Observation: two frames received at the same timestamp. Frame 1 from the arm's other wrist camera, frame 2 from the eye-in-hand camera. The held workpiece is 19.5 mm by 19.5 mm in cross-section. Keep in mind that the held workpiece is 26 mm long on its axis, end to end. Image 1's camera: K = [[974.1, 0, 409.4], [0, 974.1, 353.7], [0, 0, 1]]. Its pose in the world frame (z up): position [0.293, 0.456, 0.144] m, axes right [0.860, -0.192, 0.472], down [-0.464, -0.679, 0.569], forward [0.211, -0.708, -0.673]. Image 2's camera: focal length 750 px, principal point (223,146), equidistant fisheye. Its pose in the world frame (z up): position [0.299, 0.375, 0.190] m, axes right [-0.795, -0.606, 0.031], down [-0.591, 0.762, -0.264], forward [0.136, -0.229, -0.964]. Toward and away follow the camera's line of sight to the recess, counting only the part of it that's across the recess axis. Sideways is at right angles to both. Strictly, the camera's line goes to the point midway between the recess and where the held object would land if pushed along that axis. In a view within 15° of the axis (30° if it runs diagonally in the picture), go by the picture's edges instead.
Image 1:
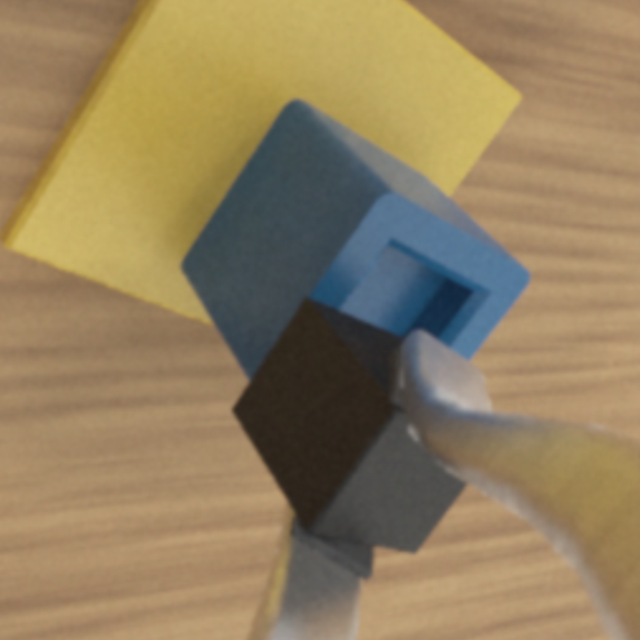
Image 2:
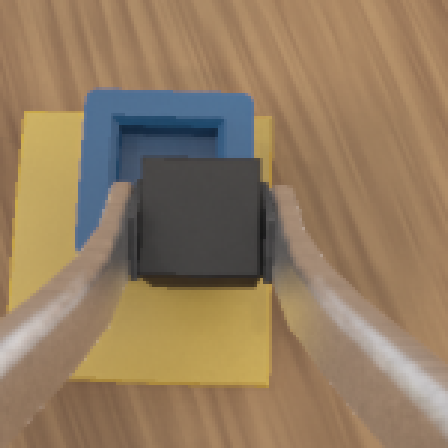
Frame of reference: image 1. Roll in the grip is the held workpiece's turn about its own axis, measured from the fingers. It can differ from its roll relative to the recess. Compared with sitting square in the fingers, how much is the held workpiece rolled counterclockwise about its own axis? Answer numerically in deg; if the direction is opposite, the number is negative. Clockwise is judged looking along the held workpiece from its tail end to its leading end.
0

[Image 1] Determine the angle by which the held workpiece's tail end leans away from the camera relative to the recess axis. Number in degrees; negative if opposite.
-1

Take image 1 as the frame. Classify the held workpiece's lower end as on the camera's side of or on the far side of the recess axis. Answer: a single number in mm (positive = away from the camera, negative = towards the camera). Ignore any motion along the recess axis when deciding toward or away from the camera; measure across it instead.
-10

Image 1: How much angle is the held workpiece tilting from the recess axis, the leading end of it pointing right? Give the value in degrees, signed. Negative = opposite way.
-2

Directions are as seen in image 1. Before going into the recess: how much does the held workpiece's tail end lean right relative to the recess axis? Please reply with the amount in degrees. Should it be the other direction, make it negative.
2
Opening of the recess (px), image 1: (398,328)
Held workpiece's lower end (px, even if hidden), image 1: (319,371)
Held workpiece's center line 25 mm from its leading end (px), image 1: (402,480)
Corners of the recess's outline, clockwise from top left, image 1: (392,250), (479,296), (403,396), (311,361)
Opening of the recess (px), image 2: (165,173)
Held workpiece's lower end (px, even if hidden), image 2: (204,238)
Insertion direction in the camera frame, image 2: [-0.03, 0.26, 0.96]
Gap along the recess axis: 7 mm
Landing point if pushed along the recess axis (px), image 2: (204,243)
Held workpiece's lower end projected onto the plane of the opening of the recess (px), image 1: (299,343)

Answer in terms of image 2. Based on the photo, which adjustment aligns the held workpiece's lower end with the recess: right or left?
Left

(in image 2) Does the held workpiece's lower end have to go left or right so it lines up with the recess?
Left

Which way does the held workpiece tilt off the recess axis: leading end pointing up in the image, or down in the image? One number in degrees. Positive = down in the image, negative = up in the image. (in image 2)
-1
